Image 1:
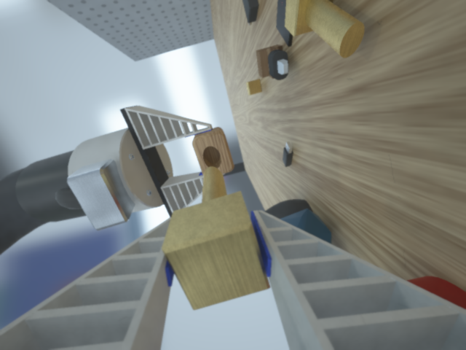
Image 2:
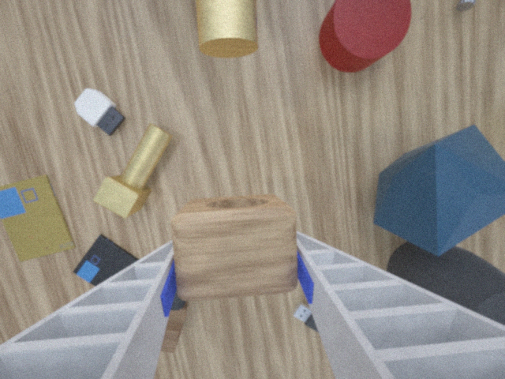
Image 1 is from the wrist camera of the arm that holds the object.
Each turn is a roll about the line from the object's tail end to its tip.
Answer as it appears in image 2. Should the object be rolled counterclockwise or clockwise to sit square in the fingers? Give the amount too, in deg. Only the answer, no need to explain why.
14 degrees counterclockwise
